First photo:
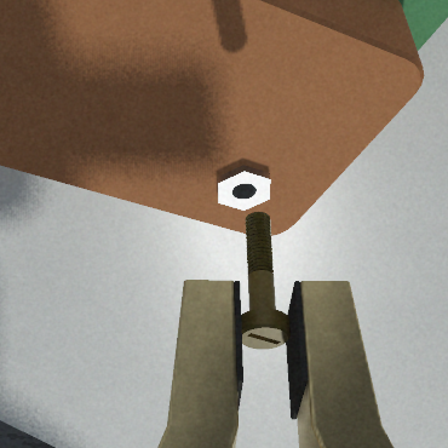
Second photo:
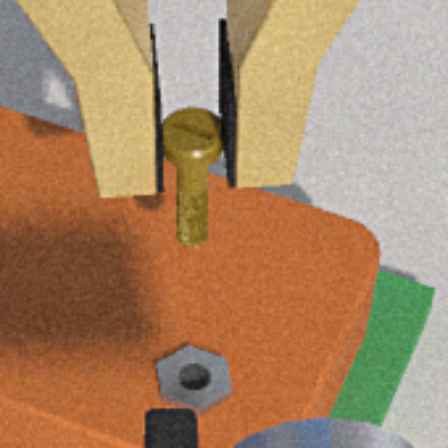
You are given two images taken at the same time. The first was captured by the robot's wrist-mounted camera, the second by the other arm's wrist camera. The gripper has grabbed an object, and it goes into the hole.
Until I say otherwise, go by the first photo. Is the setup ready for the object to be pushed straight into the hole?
No. Swing the object's back end 4 degrees right and 4 degrees toward the camera, pivoting on its tip. Move the object 1.6 mm left and 10.7 mm away from the camera. Then push it straight in.
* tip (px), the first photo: [257, 218]
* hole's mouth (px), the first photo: [244, 191]
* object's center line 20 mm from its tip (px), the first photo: [263, 334]
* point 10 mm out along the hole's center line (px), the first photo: [250, 236]
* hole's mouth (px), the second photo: [194, 377]
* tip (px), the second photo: [192, 235]
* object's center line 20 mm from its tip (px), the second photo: [192, 133]
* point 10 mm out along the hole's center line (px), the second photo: [198, 327]
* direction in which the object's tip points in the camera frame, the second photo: [0.06, 0.56, 0.83]
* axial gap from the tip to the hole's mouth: 15.0 mm
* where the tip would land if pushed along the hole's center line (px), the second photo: [186, 311]
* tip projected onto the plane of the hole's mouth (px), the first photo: [247, 148]
